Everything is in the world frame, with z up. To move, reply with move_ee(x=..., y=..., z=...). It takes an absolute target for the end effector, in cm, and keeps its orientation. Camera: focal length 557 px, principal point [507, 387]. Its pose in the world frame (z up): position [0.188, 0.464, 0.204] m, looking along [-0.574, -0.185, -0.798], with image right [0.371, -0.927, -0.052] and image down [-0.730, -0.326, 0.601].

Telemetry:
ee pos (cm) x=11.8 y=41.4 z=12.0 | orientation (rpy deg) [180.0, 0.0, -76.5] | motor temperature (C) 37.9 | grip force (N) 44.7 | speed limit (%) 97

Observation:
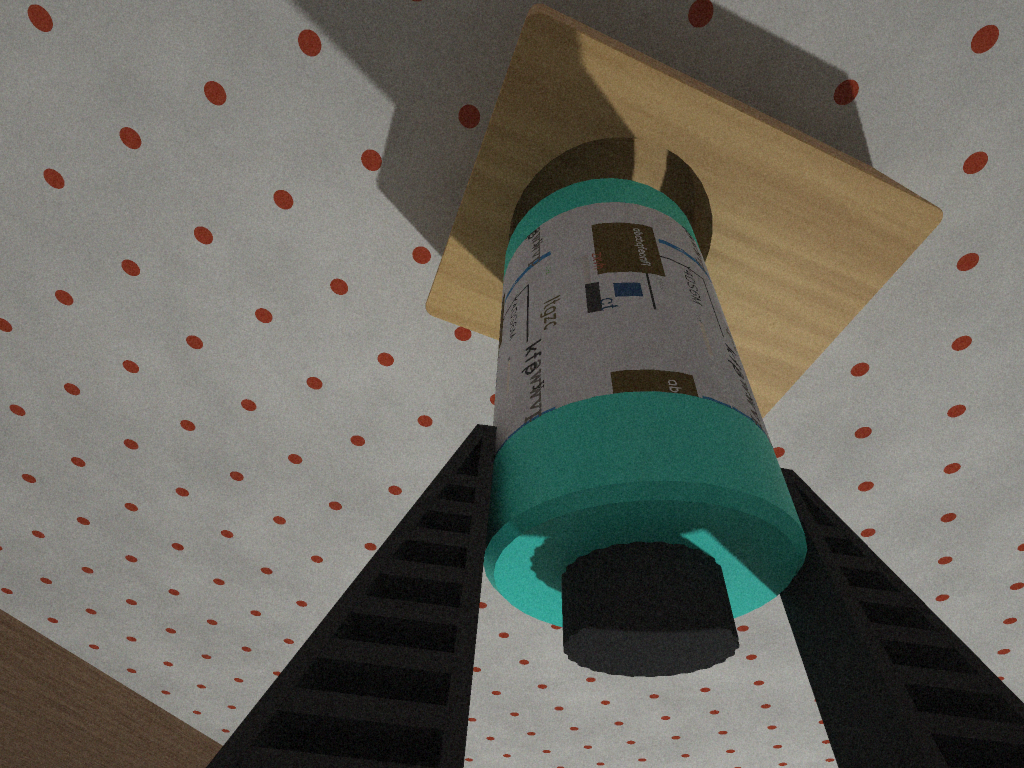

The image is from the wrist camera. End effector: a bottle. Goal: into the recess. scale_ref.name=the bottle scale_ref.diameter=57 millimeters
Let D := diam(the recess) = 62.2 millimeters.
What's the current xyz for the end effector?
x=11.8 y=41.4 z=12.0
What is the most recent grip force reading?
44.7 N
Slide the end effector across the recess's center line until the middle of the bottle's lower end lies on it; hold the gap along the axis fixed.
move_ee(x=12.3, y=41.2, z=12.0)
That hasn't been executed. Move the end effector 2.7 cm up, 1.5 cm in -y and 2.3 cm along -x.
move_ee(x=9.5, y=39.9, z=14.7)
